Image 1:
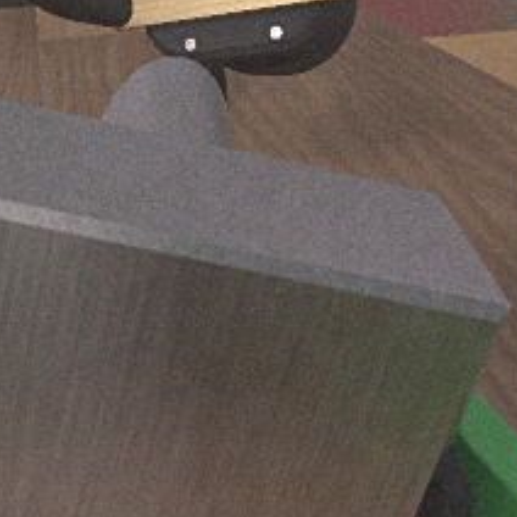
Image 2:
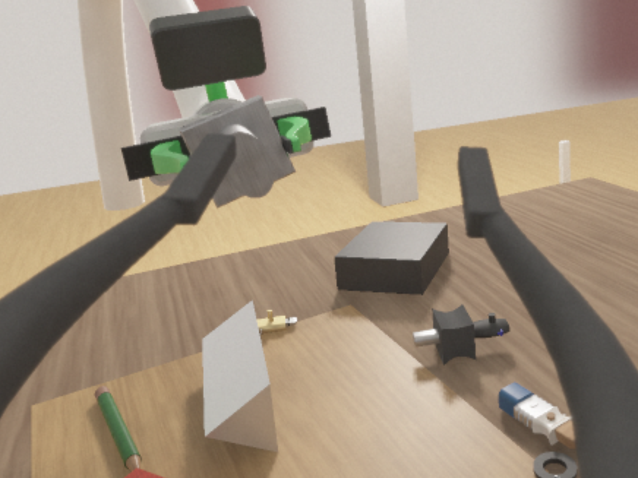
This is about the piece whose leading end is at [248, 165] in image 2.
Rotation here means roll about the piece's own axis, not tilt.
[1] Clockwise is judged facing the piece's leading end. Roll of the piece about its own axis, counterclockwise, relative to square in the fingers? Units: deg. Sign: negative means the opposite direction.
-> +12
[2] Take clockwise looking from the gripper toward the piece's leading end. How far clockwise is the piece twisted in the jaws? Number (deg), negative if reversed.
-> +12
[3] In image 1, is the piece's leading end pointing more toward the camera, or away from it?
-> away
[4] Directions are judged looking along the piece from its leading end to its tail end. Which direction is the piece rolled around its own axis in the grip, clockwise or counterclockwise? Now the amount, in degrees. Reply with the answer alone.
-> counterclockwise, 12°
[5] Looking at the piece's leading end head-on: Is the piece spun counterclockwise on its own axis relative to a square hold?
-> yes
